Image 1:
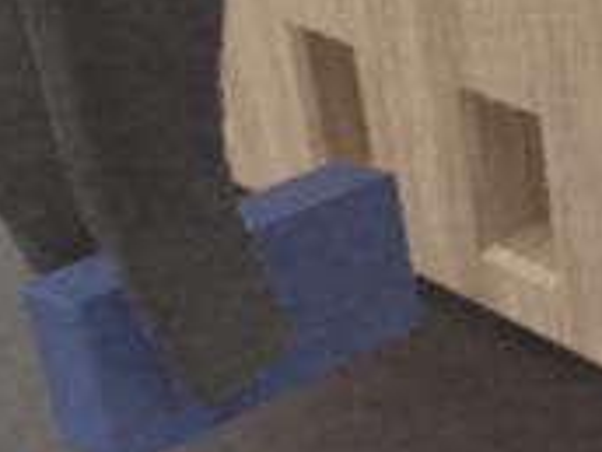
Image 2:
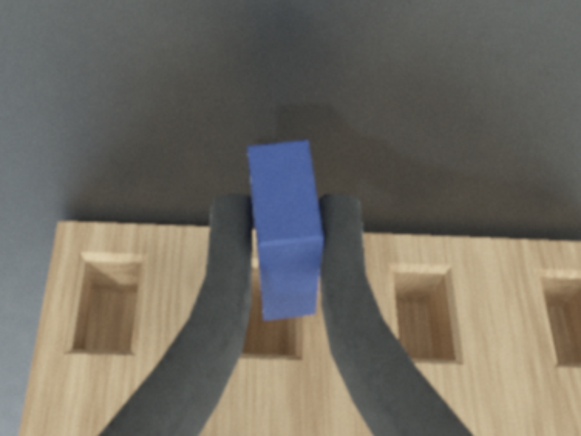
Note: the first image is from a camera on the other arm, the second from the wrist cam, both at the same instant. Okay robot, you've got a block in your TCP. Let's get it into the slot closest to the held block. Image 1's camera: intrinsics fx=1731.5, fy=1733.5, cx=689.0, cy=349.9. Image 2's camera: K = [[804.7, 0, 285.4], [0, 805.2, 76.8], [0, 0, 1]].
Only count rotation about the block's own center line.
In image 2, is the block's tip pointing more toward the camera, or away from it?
Away

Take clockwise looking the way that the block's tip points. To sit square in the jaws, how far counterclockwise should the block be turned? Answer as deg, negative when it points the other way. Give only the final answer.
-6.8

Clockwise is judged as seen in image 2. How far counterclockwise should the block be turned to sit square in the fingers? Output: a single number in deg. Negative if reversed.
-6.8
